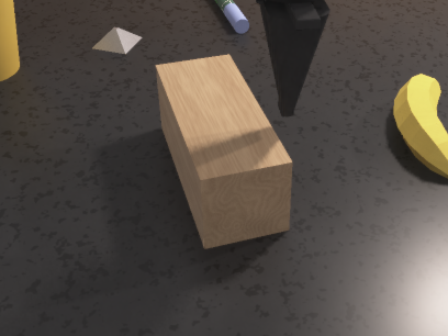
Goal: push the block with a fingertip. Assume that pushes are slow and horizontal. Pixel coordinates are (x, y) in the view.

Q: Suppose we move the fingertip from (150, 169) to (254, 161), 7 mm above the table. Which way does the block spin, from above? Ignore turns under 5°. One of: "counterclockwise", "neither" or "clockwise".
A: clockwise
